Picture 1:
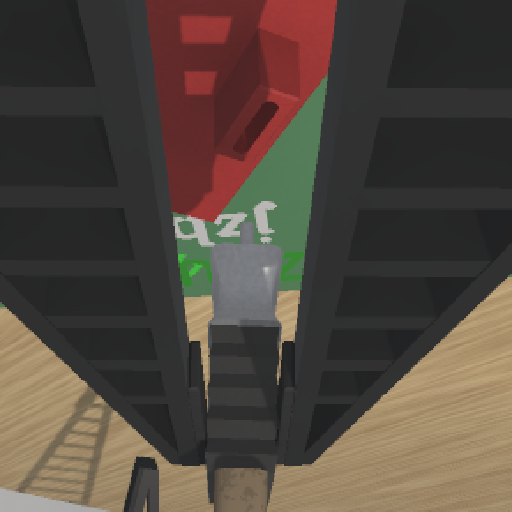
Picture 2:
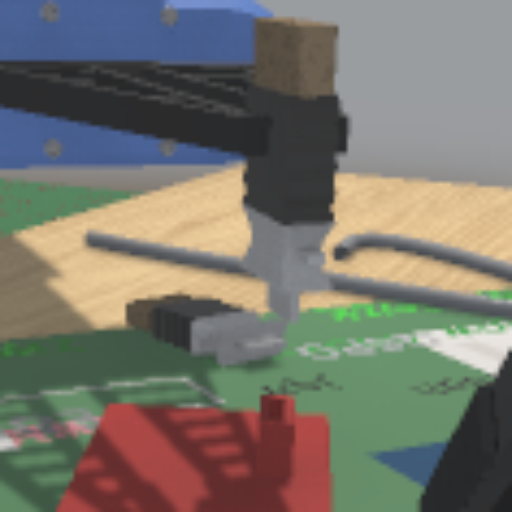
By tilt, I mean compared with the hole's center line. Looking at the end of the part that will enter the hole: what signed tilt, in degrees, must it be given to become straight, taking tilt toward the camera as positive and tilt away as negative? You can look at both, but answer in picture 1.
-2°

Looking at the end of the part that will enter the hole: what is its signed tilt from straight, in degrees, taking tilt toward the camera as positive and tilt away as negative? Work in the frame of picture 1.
2°

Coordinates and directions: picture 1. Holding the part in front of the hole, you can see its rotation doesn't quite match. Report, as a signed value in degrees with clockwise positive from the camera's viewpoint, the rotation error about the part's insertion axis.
-24 degrees

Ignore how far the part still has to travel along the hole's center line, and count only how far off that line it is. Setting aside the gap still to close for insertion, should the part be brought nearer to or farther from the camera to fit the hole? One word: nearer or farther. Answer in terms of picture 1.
nearer

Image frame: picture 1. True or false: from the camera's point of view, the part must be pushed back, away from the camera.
False

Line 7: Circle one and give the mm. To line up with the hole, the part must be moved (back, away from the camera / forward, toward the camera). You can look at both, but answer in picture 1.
Forward, toward the camera, 2.9 mm

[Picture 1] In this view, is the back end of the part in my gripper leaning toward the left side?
Yes

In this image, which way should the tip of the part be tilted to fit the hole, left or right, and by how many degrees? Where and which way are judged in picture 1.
Left, 2 degrees

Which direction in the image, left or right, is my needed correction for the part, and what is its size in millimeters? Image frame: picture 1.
Right, 1.6 mm
